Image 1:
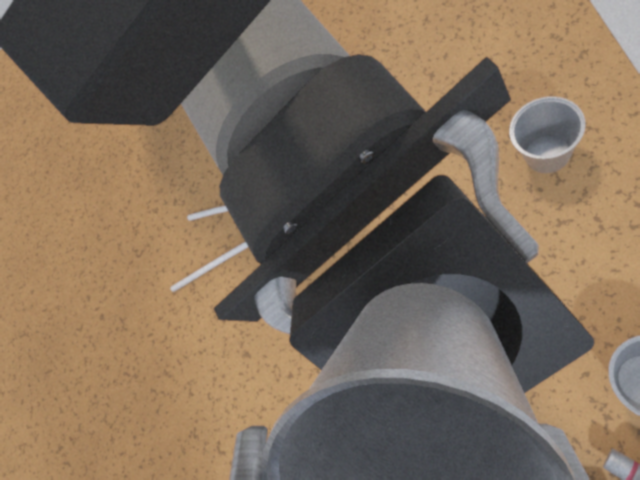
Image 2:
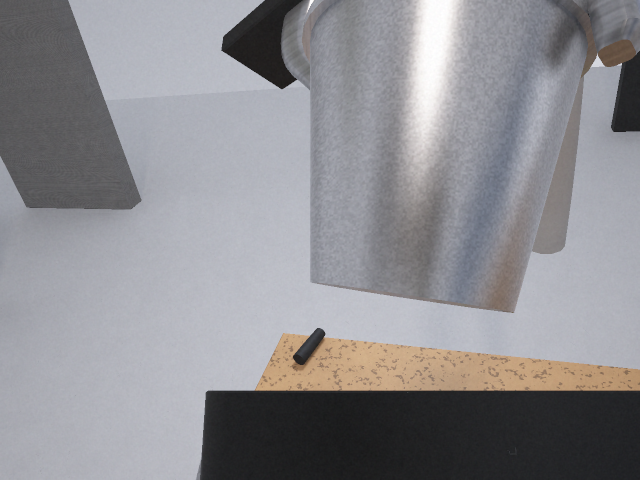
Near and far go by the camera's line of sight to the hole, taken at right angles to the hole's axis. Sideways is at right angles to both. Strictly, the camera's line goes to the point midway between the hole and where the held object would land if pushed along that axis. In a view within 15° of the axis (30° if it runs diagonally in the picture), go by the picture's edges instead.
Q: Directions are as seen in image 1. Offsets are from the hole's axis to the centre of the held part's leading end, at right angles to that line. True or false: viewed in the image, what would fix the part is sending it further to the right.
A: True
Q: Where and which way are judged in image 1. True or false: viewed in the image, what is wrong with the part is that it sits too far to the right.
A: False
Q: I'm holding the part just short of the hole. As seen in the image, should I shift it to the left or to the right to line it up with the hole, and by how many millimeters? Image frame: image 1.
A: To the right, 4.9 mm
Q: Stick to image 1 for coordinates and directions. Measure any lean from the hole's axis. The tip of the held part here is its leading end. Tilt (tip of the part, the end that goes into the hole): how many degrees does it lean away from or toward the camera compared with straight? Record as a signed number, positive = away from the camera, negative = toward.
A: 7°
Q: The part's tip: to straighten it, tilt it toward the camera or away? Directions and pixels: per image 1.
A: Toward, by 7°.
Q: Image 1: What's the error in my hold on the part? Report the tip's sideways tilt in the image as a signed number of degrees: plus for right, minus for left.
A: 12°
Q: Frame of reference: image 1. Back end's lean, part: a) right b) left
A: b
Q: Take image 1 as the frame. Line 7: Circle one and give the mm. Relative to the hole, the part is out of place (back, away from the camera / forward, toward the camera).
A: Forward, toward the camera, 13.6 mm
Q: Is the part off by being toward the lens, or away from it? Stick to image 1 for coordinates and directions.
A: Toward the lens, 13.6 mm.
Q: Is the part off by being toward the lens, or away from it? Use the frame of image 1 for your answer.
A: Toward the lens, 13.6 mm.
